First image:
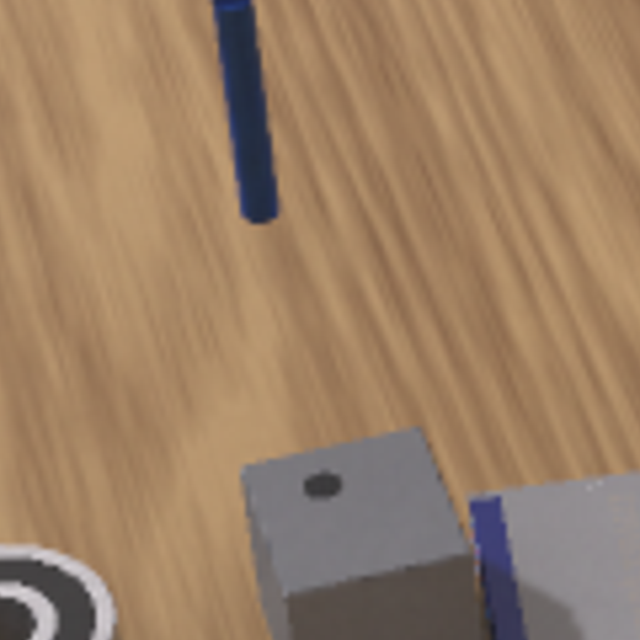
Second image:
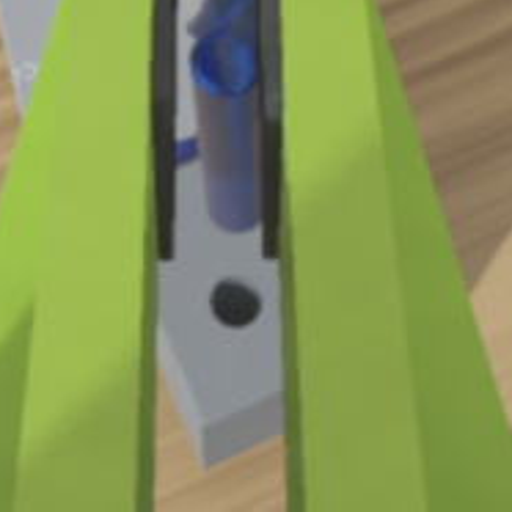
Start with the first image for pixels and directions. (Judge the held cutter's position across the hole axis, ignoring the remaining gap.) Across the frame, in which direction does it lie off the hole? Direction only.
left
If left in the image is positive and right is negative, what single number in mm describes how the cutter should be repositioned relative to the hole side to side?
-3 mm
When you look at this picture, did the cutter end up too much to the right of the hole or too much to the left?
left
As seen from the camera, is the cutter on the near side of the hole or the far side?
far
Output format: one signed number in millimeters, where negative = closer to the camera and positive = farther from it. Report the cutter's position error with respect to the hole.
1
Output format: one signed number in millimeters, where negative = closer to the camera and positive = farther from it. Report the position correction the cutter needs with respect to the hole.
-1
